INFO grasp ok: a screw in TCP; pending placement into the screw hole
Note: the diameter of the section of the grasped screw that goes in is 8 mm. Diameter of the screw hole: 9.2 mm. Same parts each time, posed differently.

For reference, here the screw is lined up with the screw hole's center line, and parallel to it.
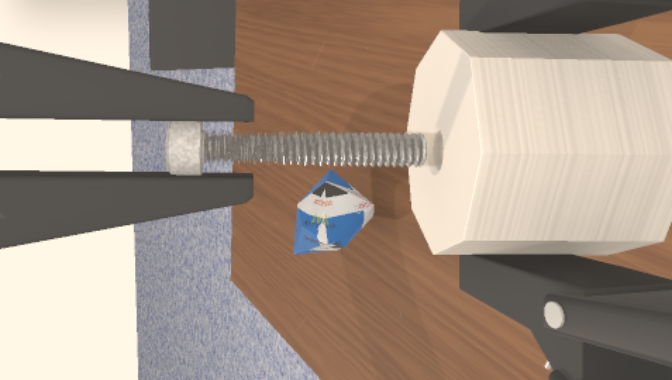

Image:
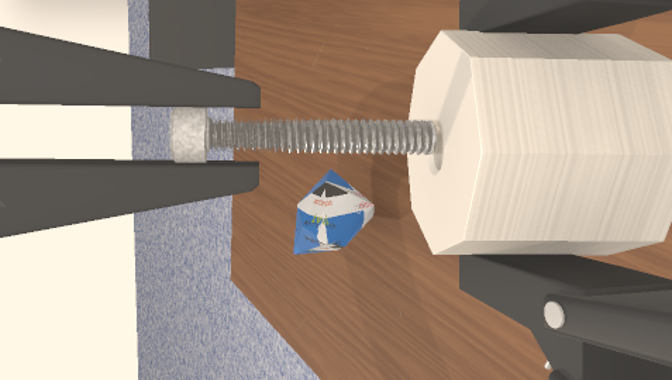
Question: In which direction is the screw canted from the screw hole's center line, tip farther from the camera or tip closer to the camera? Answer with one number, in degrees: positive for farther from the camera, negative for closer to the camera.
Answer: 0
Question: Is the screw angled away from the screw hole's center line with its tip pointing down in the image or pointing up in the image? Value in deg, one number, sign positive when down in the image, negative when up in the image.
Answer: 0
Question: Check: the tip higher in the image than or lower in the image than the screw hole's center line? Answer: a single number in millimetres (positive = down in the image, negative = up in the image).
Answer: -2.8
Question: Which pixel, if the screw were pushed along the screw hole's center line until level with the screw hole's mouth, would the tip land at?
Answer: [439, 137]

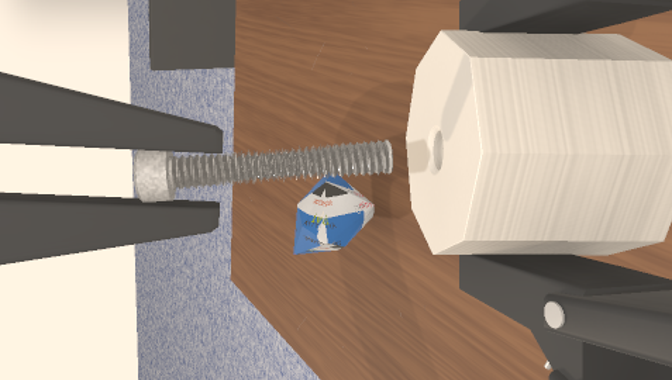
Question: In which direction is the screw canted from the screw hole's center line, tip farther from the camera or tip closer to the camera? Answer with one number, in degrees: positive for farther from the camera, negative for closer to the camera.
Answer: -3
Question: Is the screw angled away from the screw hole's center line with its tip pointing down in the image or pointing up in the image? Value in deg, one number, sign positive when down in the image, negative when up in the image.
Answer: -5
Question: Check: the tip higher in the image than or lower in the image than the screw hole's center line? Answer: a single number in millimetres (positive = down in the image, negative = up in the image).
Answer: 1.6
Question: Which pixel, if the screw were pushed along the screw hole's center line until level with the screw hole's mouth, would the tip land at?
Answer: [434, 157]

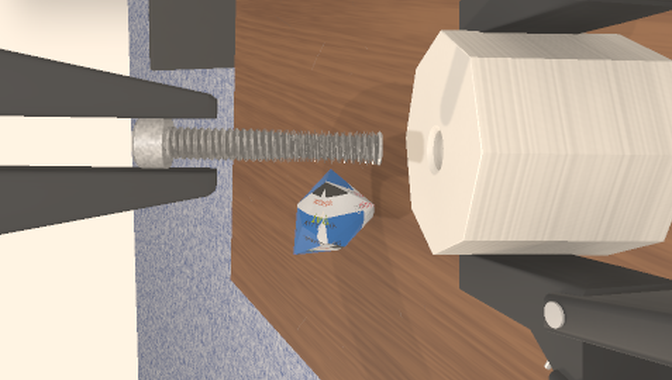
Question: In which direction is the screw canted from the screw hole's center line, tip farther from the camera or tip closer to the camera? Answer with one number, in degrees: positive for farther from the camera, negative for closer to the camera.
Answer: -8
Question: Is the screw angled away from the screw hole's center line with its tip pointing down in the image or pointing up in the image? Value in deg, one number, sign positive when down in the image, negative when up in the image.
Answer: 1
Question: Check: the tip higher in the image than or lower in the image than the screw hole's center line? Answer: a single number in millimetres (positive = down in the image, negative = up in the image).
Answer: -0.2
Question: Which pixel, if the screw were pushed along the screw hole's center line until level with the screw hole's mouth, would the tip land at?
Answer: [432, 149]

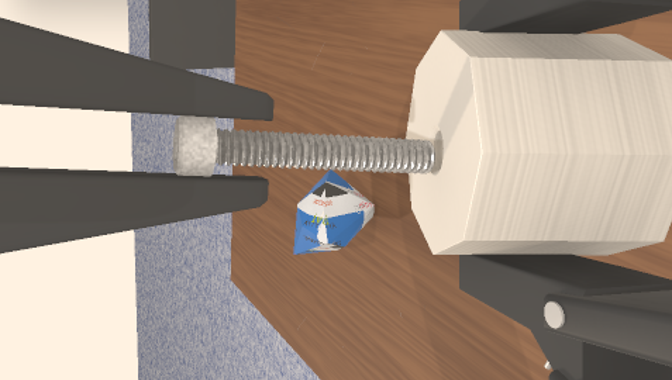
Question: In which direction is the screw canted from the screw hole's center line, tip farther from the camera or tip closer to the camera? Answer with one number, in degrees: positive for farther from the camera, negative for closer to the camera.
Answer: 13
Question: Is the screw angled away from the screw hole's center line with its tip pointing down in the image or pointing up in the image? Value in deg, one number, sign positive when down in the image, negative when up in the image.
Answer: 2
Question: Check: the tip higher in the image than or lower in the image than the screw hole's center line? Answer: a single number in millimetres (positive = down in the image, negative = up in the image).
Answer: 1.6
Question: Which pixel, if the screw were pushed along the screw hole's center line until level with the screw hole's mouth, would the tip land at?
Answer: [433, 157]

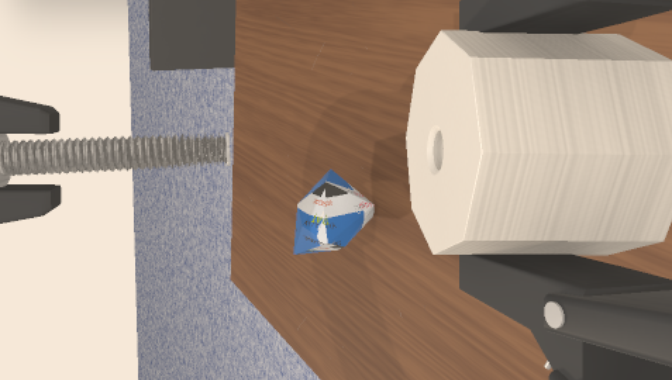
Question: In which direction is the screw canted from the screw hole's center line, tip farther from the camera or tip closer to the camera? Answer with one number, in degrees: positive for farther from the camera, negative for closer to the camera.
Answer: 1
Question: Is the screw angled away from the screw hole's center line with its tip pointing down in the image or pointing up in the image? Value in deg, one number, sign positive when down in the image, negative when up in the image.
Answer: -3
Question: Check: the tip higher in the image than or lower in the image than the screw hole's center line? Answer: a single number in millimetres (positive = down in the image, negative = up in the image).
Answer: 0.3
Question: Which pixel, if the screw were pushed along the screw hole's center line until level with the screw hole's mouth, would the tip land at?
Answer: [432, 151]

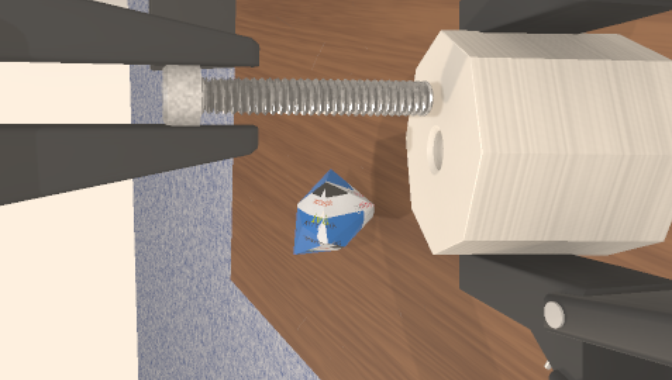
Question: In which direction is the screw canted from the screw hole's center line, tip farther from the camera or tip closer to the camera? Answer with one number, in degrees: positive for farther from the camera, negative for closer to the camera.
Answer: 9
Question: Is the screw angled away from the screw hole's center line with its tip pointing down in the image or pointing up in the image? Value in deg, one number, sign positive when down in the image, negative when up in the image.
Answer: -1
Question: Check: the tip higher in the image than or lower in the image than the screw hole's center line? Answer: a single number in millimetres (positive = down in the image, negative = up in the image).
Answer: -11.6
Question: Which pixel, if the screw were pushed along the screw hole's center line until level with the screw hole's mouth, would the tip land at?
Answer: [441, 98]

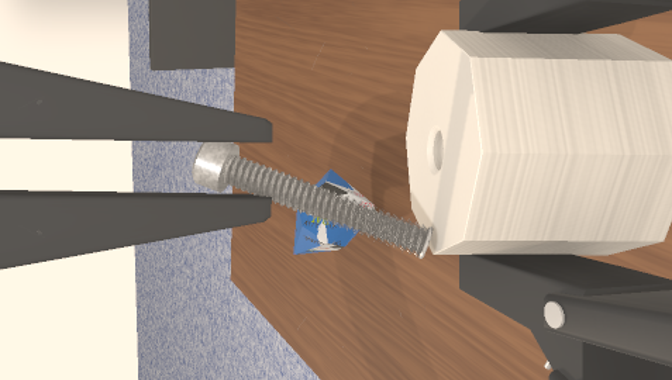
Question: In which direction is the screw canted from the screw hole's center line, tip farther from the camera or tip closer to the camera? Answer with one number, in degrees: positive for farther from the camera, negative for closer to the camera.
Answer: -15
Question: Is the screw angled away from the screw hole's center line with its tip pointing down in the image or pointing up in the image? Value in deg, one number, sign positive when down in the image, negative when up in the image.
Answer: 20
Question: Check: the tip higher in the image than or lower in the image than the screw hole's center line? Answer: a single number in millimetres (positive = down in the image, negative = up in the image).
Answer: 21.1
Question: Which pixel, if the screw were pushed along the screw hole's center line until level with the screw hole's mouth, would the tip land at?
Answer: [434, 243]
